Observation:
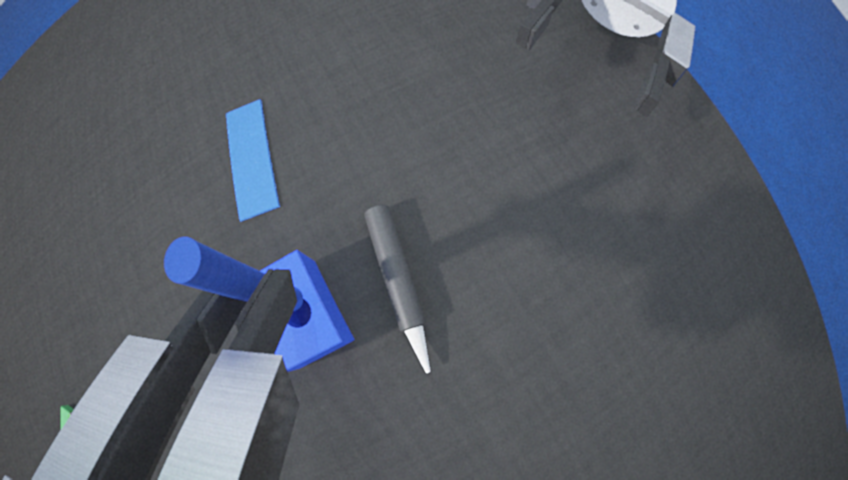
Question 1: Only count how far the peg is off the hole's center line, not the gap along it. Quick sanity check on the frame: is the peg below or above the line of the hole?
Above
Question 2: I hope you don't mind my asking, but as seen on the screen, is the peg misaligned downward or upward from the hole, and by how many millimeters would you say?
Upward, 6 mm
